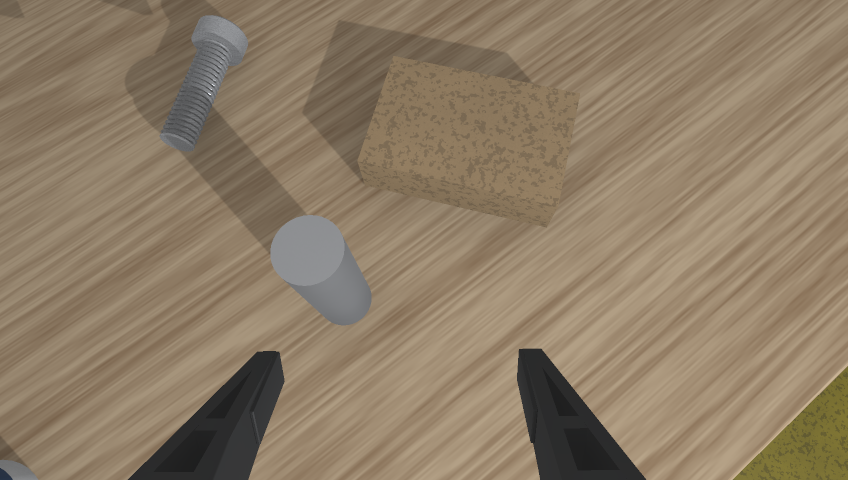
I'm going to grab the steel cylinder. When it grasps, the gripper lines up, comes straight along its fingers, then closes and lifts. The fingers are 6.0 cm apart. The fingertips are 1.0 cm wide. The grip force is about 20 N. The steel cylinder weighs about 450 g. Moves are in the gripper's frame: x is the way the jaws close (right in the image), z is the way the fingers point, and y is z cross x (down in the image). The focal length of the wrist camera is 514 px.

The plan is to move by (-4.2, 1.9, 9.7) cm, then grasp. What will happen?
It's held firmly, and lifts cleanly.

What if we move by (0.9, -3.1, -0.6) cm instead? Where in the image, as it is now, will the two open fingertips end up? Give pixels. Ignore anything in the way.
(296, 271) and (573, 267)

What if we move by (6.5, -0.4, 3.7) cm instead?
(516, 278) and (709, 275)

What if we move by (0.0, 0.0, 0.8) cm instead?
(290, 346) and (513, 344)

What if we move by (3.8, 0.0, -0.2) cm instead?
(431, 369) and (673, 367)

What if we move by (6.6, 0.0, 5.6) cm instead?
(510, 260) and (683, 258)

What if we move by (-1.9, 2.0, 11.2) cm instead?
(311, 245) and (438, 243)

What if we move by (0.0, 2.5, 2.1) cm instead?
(312, 385) and (504, 384)
